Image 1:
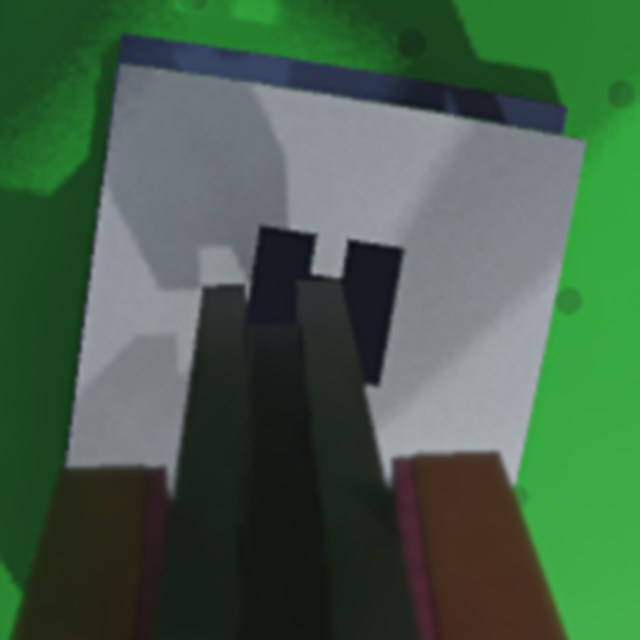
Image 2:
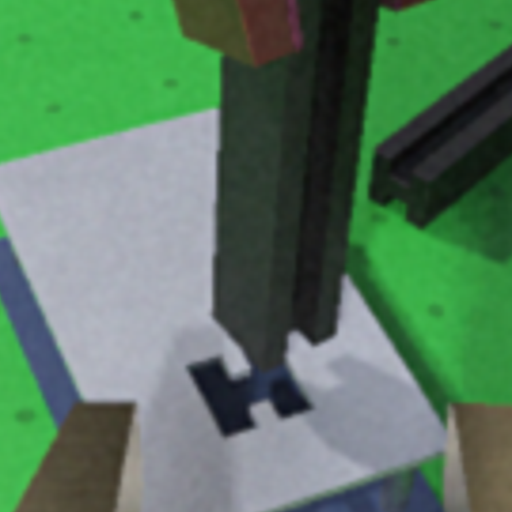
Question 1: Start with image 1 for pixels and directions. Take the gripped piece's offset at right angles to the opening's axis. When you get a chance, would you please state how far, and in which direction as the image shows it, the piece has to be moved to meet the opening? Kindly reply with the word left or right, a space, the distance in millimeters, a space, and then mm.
right 5.2 mm

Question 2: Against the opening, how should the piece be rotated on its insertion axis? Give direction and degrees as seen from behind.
Clockwise 11°

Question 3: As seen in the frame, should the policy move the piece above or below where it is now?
Above

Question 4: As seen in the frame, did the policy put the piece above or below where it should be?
Below
